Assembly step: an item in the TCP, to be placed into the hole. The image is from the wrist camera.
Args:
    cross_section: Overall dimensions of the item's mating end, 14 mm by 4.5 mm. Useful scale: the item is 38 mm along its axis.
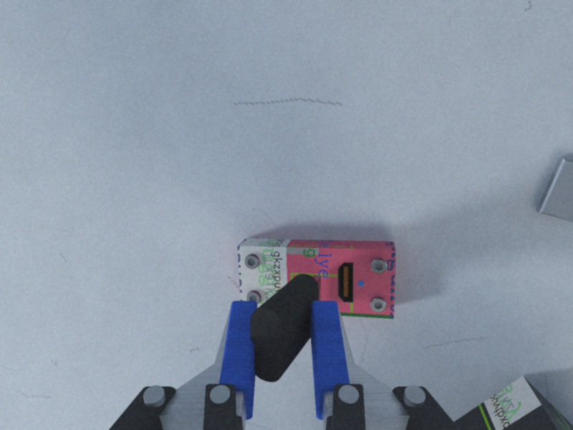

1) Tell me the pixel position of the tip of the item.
(314, 293)
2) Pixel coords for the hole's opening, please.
(345, 282)
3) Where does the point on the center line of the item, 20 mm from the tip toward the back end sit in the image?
(292, 317)
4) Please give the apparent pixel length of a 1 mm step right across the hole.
2.9
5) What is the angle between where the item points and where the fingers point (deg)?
31.2
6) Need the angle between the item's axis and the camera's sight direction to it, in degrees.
29.0
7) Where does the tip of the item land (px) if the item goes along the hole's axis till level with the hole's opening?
(316, 289)
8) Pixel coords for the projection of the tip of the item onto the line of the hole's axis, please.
(345, 286)
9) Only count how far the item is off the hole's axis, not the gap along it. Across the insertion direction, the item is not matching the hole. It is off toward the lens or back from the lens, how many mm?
Back from the lens, 5.2 mm.
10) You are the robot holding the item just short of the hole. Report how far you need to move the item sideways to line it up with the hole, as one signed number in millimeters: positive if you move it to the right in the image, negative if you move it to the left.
+9.6 mm
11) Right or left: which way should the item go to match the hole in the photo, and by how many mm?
Right, 9.6 mm
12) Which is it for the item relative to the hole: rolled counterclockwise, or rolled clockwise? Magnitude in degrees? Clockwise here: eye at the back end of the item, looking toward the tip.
2.0° clockwise
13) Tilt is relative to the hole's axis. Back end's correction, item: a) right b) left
a
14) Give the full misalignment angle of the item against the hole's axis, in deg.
12.3
